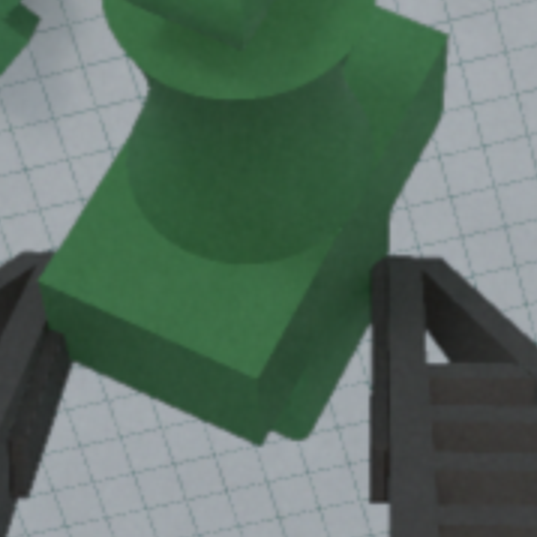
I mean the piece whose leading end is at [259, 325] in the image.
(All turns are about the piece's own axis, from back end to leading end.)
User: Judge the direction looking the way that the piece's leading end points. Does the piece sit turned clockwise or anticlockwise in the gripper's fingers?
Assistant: Clockwise

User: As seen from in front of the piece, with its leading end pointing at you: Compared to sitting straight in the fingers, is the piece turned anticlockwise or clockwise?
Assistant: Anticlockwise
